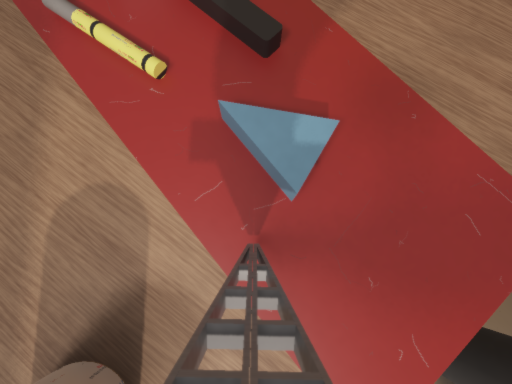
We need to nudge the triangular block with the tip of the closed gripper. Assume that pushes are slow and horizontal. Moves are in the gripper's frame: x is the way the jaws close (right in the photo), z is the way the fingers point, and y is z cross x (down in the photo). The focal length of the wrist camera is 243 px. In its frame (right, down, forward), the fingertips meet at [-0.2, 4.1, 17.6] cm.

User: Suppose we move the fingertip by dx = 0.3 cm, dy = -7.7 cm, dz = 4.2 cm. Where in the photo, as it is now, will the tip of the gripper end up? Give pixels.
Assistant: [259, 137]

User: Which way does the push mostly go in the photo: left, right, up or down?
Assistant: up

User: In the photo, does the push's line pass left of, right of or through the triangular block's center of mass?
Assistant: Left of it

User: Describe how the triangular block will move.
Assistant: It slides, and turns clockwise by about 20° (seen from above).

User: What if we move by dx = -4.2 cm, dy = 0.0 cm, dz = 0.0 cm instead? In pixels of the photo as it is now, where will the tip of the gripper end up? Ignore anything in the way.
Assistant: [195, 247]

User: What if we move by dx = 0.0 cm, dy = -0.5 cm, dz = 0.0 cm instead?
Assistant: [253, 242]

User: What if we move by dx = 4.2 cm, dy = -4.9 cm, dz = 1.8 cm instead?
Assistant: [311, 179]

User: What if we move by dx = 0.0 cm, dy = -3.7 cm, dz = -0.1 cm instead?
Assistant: [254, 200]

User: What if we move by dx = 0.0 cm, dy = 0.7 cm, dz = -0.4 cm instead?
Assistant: [252, 259]

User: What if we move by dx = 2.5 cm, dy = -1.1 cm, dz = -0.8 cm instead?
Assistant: [289, 240]
